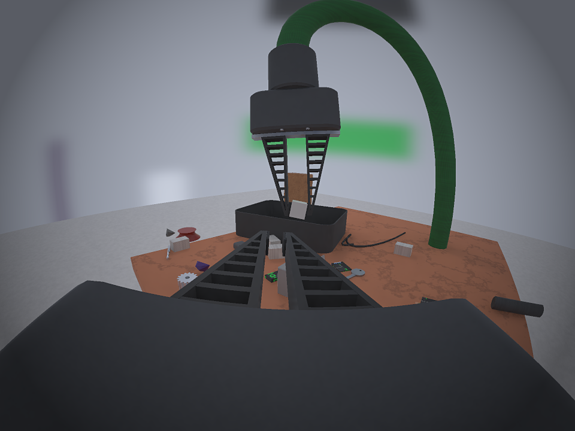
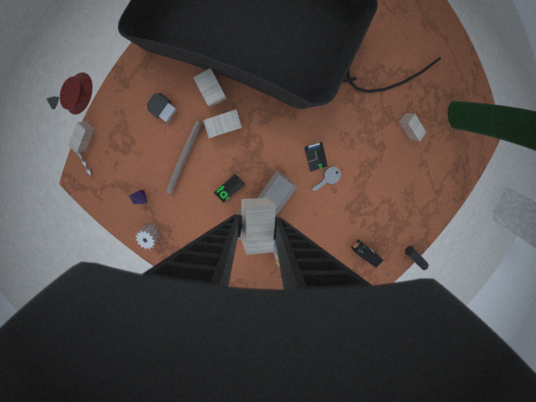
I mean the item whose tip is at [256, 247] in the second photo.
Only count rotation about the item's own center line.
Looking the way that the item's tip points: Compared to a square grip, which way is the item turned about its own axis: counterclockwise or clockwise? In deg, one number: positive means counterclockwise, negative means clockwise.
13
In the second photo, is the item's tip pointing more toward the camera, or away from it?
Away
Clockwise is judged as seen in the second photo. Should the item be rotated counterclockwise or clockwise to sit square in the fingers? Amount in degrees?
Clockwise, 13°
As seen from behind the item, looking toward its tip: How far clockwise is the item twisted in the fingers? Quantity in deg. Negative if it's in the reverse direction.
-13
